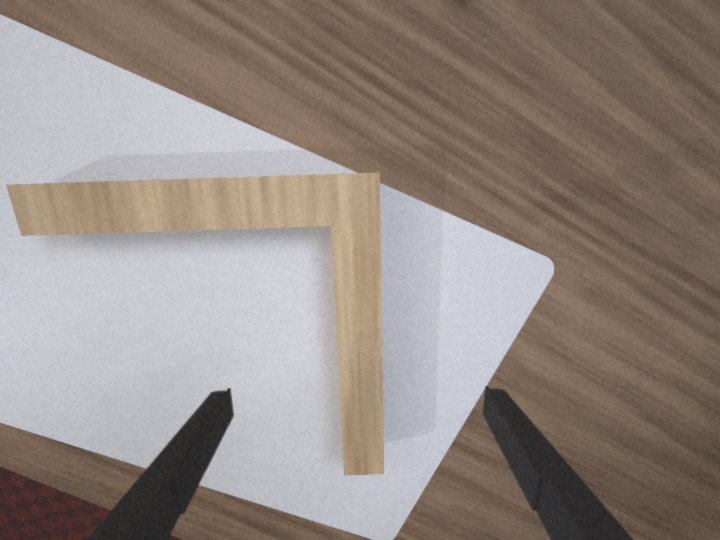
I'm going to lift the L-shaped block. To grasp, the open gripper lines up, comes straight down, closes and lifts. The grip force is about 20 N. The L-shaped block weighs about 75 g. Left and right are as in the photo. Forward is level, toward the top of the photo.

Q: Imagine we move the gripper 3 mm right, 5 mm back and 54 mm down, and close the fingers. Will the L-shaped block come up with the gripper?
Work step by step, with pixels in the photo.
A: Open fingertips: (282, 335) and (447, 334)
Their height above the table: 26 mm
Way in: clear.
Between the pads: nothing. They close 5 mm short of it.
Answer: No

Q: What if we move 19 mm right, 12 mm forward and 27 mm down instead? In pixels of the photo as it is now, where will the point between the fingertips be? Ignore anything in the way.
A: (409, 325)

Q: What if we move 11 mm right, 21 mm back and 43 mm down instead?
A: (383, 377)
